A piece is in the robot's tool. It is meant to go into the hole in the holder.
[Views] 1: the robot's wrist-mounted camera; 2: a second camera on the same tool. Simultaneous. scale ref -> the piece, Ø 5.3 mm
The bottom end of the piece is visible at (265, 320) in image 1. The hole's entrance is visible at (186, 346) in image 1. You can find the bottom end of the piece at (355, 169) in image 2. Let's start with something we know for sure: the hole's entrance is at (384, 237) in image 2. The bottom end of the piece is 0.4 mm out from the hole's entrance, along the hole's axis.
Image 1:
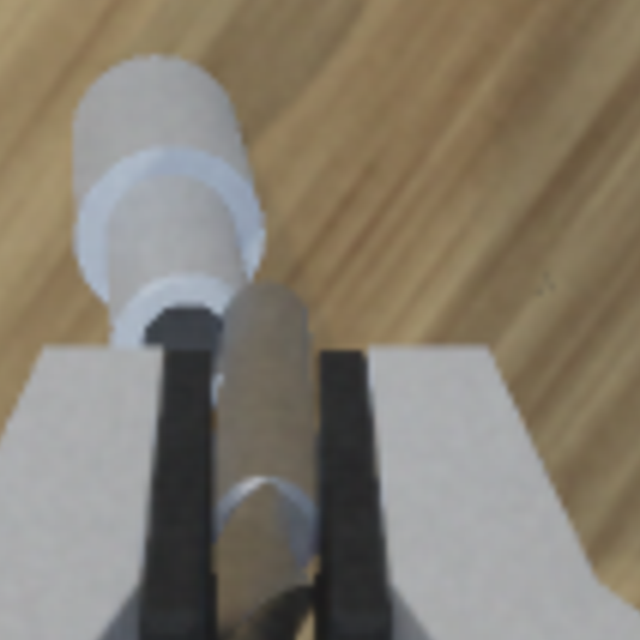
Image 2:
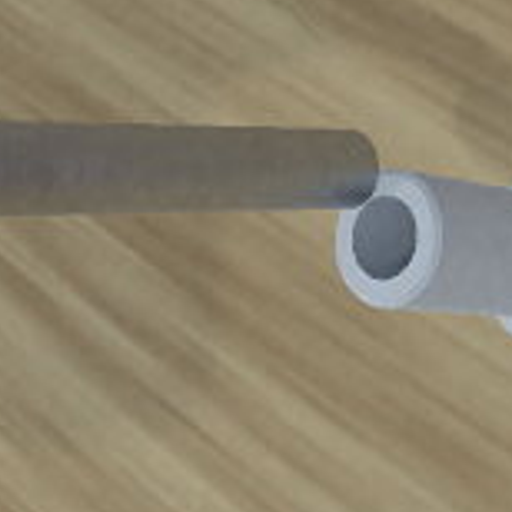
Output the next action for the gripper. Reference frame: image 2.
Swing the piece's back end 6 degrees toward the top of the picture and 3 degrees toward the viewer, pivoting on its leading end. Shift the piece 4.2 mm toward the bottom of the picture and 3.0 mm toward the viewer. Then push it straight in.

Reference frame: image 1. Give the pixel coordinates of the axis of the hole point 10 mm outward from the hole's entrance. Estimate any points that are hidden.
(196, 414)

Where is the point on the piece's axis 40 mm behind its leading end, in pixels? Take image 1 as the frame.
(265, 592)

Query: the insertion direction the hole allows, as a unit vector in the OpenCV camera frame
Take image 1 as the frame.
[-0.09, -0.20, 0.98]

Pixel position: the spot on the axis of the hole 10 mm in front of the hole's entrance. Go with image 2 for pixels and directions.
(282, 225)

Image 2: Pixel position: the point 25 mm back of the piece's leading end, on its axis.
(54, 168)

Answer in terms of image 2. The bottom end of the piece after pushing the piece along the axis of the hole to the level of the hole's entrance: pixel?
(359, 169)

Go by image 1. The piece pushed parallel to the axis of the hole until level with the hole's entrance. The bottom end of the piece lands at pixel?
(265, 317)

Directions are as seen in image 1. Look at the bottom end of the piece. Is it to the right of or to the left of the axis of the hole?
right

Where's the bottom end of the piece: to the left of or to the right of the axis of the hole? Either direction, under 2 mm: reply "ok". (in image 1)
right
